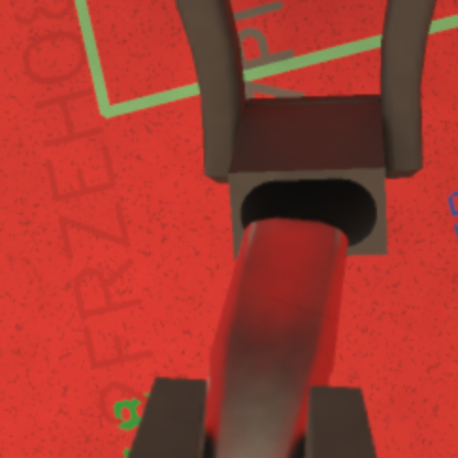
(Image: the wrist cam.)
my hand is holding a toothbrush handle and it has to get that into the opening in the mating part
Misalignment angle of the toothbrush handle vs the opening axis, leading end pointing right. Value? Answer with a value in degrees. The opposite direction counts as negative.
3
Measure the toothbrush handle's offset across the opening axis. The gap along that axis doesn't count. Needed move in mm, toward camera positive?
-4.4 mm
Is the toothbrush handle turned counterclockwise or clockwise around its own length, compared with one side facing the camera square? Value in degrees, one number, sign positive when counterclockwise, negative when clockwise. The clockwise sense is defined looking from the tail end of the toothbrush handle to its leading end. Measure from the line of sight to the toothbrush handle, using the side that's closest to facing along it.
7
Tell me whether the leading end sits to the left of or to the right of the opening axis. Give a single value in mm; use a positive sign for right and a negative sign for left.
-1.6
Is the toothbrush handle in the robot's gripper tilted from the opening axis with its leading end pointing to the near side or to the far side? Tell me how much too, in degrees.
Near side, 2 deg
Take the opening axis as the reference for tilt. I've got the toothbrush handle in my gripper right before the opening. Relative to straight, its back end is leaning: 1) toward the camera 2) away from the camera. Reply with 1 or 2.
2
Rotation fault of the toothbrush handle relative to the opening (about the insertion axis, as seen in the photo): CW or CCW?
CW
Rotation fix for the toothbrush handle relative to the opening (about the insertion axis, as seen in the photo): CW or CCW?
CCW
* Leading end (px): [297, 229]
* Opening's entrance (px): [308, 214]
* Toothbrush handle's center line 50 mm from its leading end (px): [262, 405]
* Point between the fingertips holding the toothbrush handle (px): [255, 439]
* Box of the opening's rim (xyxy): [240, 178, 376, 249]
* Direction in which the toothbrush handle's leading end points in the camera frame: [0.08, -0.35, 0.93]
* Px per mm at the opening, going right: 5.6
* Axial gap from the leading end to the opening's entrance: 16.2 mm
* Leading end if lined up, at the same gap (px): [305, 254]
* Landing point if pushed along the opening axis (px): [301, 190]
